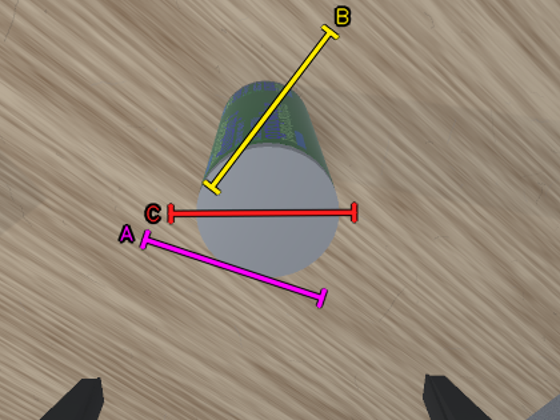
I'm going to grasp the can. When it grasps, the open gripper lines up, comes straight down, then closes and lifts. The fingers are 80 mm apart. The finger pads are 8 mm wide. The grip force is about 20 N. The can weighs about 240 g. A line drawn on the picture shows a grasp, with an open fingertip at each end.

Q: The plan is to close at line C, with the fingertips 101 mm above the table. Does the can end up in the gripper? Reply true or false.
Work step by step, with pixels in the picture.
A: Open fingertips: (170, 213) and (354, 212)
Way in: clear.
The fingers overlap it by 33 mm from their tips.
Width at the pads: 50 mm
Once gripped, the pads press on it about 5° from head-on.
Weight: about 240 g
Center of mass: (266, 159), 14 mm horizontally from the middle of where it's gripped
The pads can hold that.
Answer: true
